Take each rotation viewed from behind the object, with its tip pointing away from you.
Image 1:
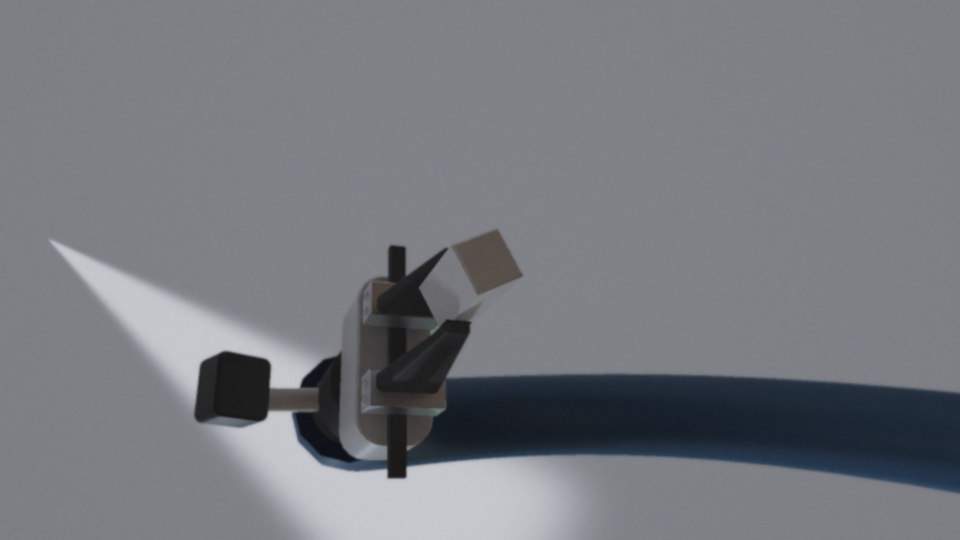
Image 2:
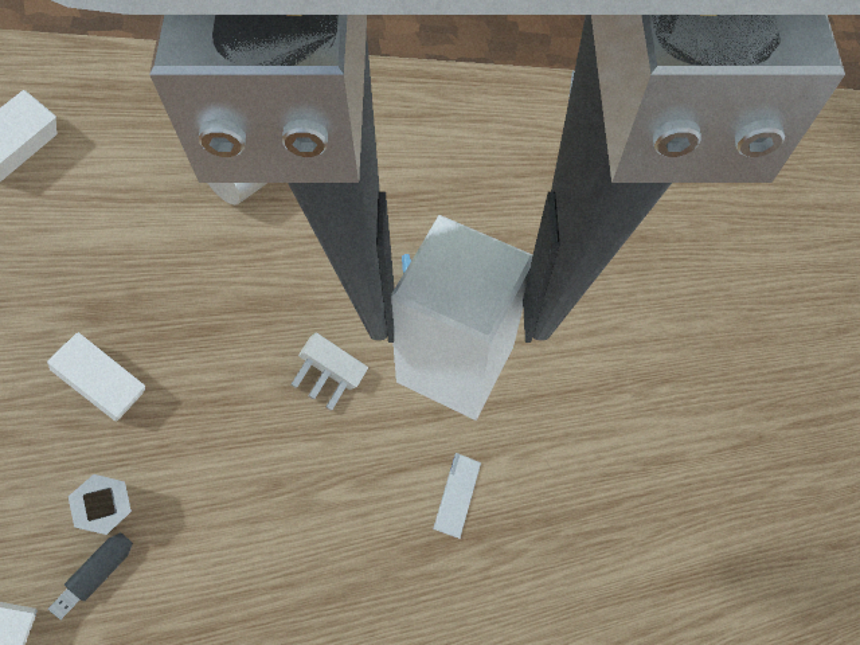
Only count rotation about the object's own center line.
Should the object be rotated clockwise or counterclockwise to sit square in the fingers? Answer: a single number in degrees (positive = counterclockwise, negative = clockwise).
27
